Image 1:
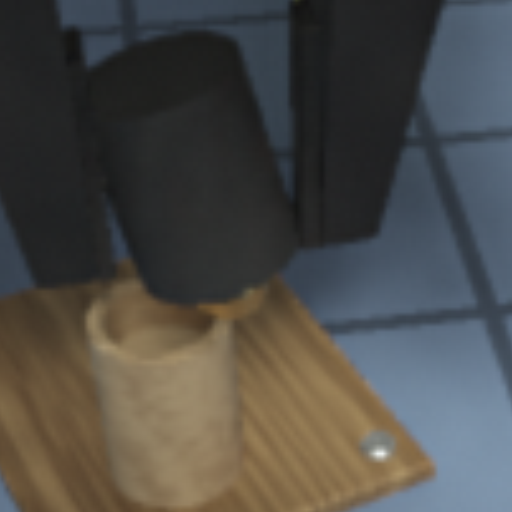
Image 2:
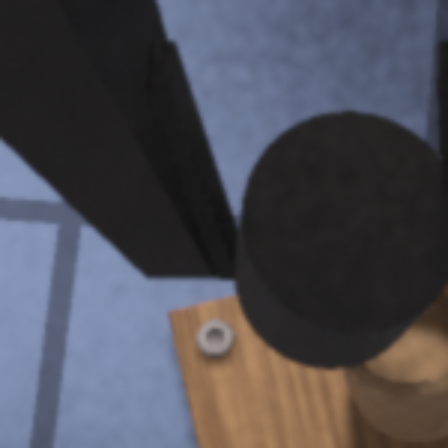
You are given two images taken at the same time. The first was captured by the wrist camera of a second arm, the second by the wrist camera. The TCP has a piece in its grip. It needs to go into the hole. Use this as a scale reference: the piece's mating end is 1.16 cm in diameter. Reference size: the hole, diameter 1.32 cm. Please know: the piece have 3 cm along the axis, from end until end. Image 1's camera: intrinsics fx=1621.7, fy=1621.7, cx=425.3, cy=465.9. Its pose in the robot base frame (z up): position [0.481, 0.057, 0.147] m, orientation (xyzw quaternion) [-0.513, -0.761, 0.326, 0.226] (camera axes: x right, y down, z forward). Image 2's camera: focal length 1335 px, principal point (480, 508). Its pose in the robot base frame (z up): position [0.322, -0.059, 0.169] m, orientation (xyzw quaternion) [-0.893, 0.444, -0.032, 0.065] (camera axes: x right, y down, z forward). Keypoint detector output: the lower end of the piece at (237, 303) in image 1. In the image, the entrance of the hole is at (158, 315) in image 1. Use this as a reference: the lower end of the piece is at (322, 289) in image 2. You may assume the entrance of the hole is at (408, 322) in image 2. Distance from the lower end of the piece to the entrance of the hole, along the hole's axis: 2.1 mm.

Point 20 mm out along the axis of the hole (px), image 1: (139, 172)
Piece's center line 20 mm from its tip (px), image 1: (184, 157)
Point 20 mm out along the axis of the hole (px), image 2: (396, 262)
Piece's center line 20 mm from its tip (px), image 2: (342, 248)
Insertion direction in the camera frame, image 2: [0.00, 0.14, 0.99]
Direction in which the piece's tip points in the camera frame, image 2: [-0.21, 0.03, 0.98]
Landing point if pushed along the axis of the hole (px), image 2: (324, 295)
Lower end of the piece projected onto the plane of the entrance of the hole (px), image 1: (239, 318)
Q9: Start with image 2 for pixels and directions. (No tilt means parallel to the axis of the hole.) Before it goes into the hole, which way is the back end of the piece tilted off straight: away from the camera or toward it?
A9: The back end is tilted 10° toward the camera.
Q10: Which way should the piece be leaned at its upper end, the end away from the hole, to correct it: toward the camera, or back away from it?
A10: Back away from it
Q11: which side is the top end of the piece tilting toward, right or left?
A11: right
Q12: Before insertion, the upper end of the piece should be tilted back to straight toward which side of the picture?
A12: Left
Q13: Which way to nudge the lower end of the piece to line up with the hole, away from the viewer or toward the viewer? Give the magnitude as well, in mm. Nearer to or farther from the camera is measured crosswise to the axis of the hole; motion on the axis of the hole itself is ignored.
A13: 5.5 mm toward
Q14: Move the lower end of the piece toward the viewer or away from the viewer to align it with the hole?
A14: Toward
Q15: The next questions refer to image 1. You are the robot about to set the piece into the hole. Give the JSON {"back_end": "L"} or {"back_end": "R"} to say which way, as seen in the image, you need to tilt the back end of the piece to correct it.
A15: {"back_end": "R"}
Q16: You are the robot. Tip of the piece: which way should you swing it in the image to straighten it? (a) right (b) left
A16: b
